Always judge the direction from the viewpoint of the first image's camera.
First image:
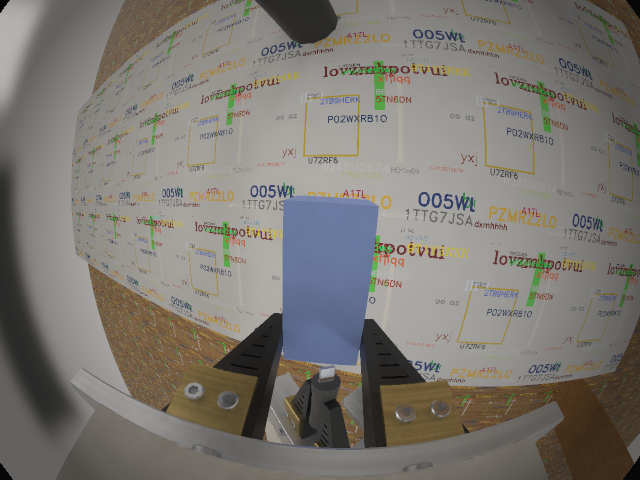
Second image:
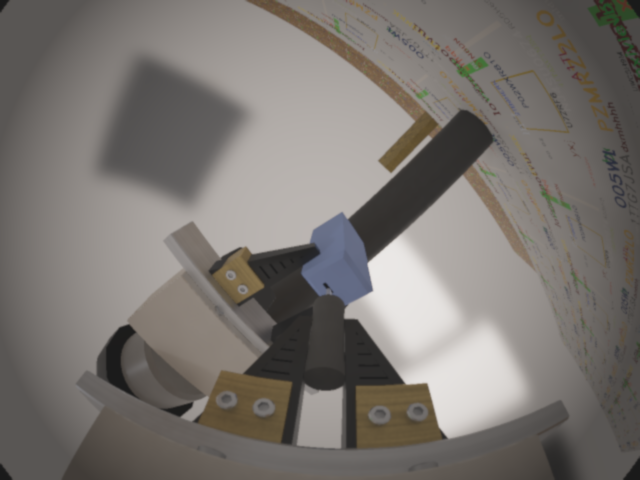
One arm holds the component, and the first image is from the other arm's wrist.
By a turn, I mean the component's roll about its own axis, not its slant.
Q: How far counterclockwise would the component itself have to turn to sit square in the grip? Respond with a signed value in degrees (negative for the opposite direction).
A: 14
